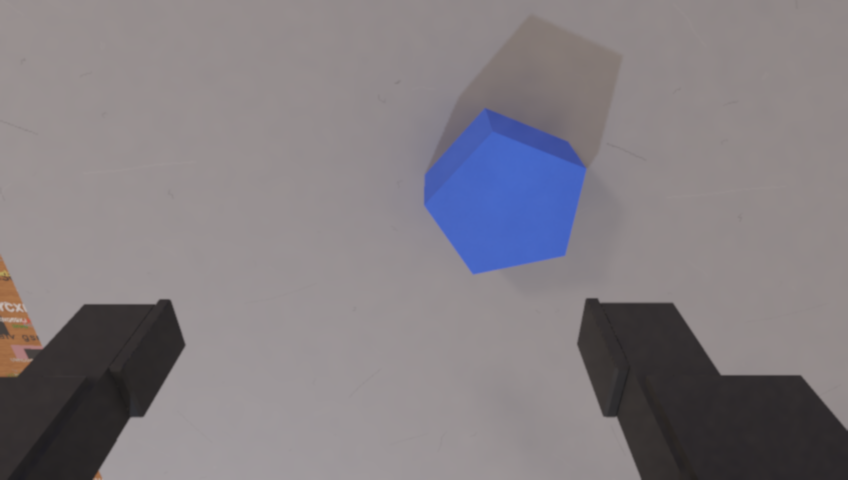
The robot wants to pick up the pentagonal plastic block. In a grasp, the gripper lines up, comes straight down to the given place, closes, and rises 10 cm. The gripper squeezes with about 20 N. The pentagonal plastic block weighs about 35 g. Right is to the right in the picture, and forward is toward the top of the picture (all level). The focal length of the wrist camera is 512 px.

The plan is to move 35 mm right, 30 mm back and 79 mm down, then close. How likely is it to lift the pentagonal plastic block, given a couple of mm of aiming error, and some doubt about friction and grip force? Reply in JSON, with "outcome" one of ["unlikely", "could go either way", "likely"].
{"outcome": "could go either way"}
